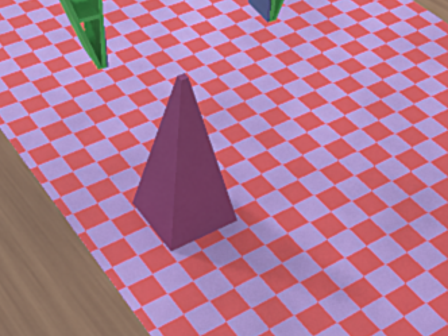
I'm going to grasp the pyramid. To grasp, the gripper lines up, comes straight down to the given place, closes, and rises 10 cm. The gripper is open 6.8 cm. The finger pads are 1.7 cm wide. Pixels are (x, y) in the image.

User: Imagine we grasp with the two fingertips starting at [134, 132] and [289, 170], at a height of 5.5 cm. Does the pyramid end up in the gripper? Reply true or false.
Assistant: false
